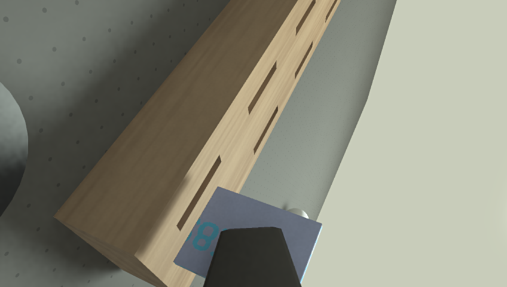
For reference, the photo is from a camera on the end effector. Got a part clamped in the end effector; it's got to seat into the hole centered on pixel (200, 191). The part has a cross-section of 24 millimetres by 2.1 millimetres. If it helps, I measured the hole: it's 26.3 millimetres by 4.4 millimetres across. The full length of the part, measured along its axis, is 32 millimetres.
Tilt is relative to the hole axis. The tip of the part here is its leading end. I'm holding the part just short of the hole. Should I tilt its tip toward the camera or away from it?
Toward the camera.
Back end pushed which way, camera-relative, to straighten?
Away from the camera.
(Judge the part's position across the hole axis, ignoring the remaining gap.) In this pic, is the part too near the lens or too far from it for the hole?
Too near
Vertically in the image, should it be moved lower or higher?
Higher
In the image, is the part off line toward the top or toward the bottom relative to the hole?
Toward the bottom
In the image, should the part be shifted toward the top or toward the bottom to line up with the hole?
Toward the top
